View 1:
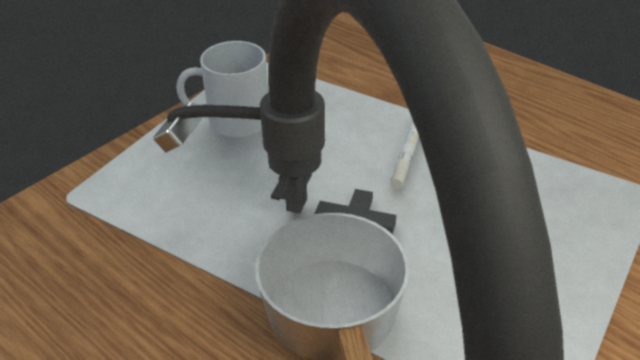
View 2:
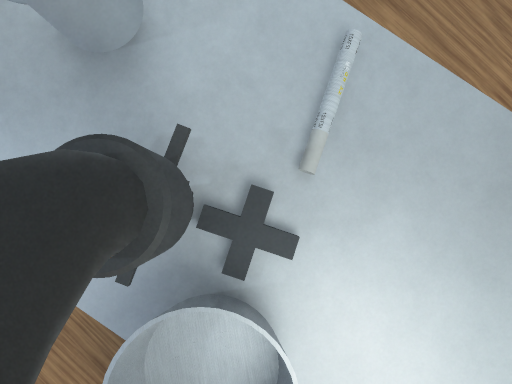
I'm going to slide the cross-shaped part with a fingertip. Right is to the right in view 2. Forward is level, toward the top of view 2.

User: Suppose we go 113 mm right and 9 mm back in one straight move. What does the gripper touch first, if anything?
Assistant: The cross-shaped part
